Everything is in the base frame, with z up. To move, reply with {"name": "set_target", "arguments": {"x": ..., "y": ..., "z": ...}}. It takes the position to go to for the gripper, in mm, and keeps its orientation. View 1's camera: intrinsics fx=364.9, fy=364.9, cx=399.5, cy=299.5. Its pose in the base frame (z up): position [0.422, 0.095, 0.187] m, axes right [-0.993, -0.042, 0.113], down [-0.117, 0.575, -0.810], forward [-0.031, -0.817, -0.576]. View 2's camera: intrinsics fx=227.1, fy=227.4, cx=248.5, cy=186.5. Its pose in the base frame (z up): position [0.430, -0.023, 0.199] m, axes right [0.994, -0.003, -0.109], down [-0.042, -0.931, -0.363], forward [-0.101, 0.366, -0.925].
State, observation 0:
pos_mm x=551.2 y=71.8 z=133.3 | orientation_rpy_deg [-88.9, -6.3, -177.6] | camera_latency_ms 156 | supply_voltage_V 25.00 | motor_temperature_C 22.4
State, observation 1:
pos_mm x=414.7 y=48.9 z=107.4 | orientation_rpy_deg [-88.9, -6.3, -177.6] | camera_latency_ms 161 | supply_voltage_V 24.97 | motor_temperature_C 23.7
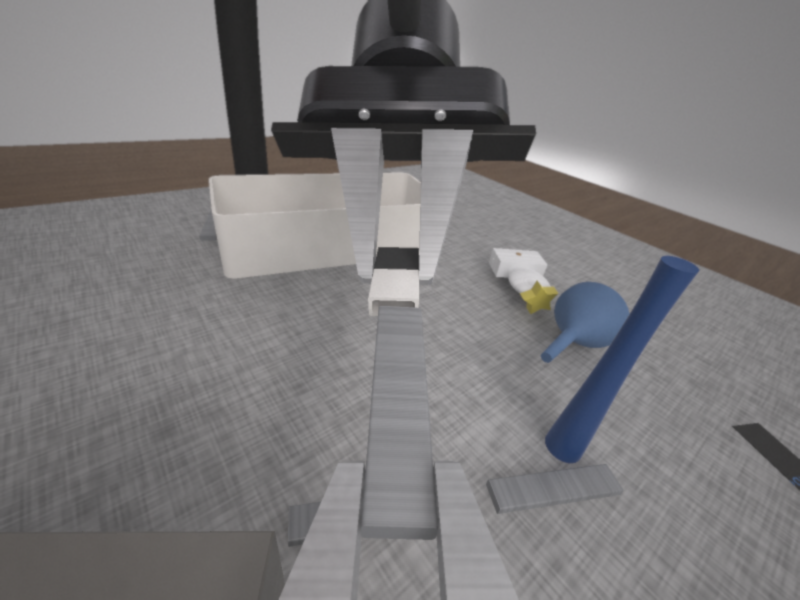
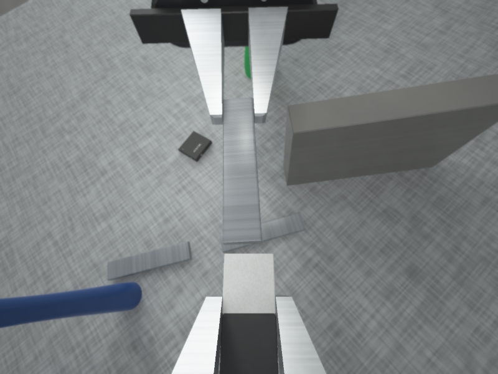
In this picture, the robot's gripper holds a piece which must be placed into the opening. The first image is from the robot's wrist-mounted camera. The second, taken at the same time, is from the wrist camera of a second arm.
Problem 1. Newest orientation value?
[-88.9, -6.3, -177.6]
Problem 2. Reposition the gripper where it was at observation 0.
{"name": "set_target", "arguments": {"x": 551.2, "y": 71.8, "z": 133.3}}
